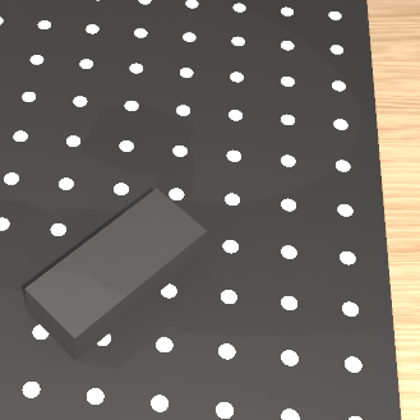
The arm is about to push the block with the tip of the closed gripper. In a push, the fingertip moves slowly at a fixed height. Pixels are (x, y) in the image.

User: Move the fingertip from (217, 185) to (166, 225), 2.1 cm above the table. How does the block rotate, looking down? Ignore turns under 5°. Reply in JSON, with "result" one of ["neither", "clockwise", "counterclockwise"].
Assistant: {"result": "neither"}
